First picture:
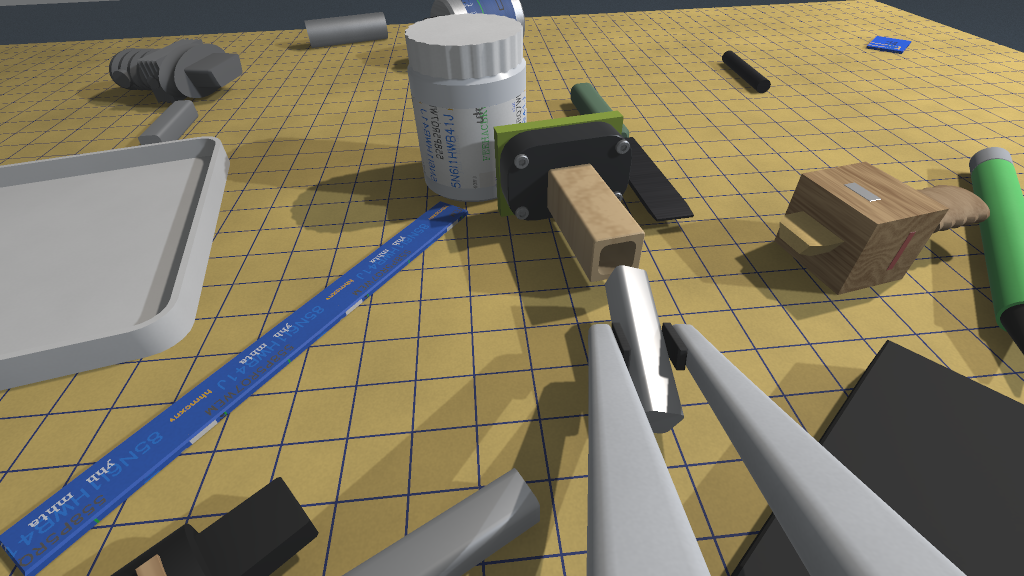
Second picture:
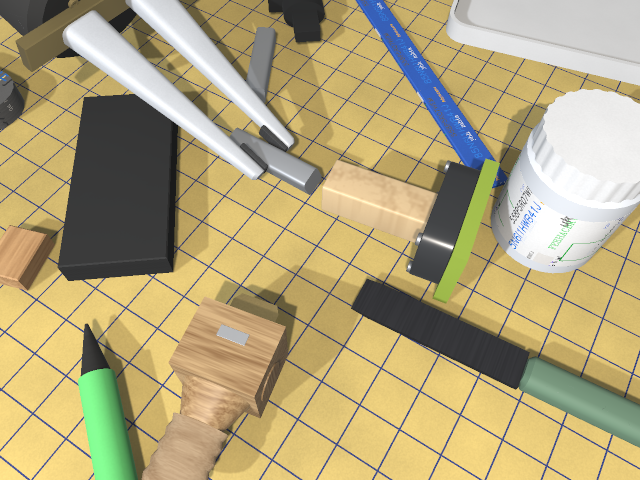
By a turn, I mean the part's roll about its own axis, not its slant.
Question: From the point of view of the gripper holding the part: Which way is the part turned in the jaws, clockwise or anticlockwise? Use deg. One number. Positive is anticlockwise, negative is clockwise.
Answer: -18
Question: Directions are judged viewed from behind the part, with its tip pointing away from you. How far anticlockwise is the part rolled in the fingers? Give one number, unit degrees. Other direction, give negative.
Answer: -18
